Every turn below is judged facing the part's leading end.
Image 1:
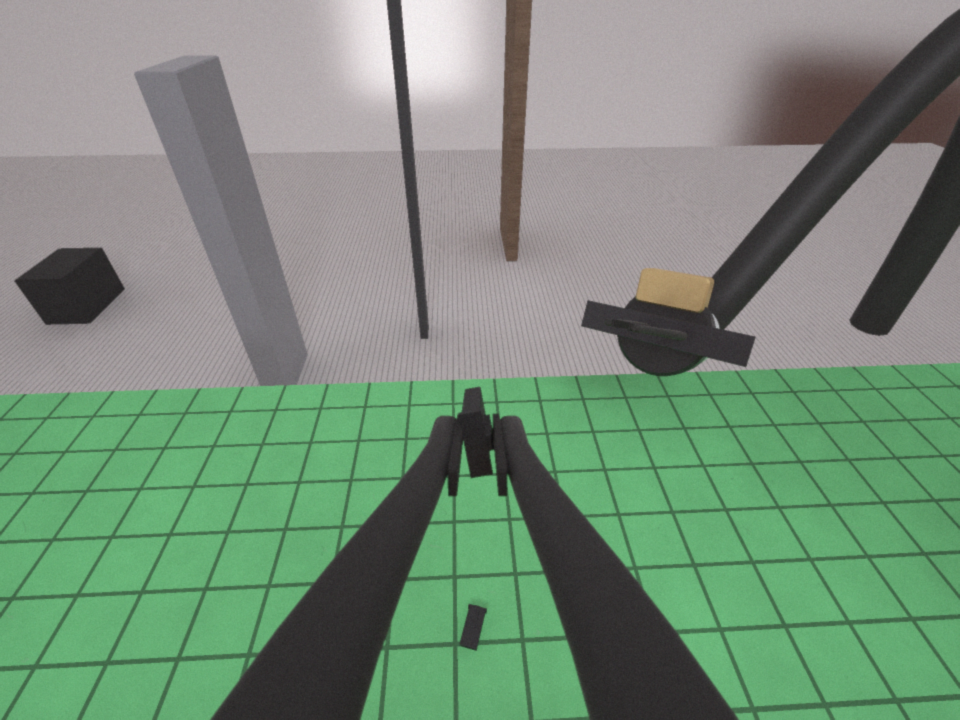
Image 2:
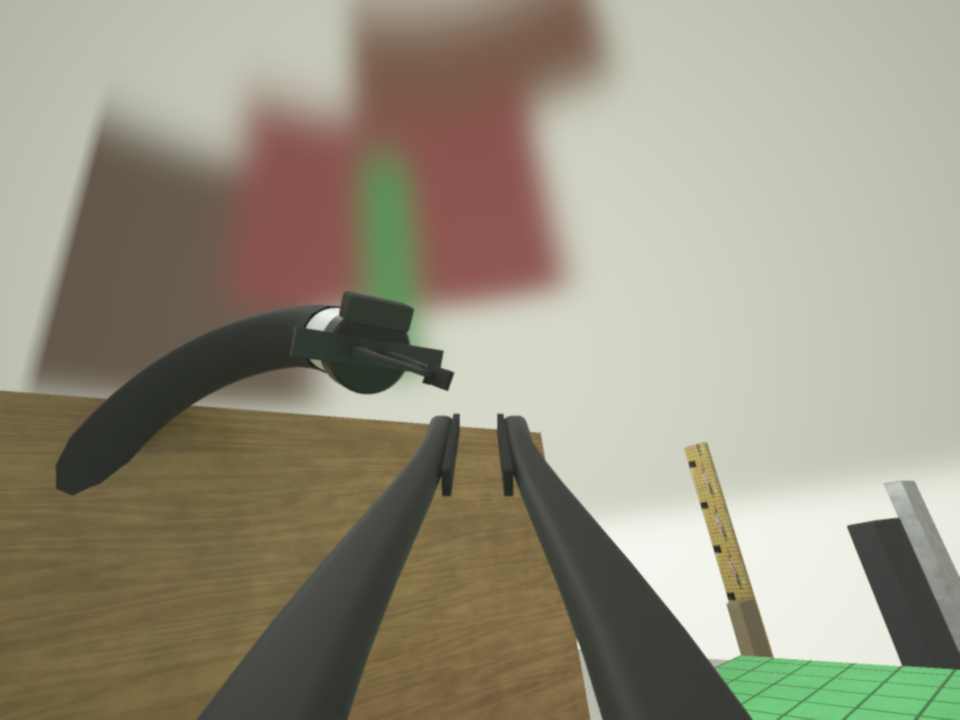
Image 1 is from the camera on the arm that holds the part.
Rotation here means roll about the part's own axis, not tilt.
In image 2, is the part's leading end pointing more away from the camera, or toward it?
Toward
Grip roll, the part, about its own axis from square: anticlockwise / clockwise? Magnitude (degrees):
Clockwise, 10.3 degrees
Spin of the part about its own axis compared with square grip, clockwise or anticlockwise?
Clockwise
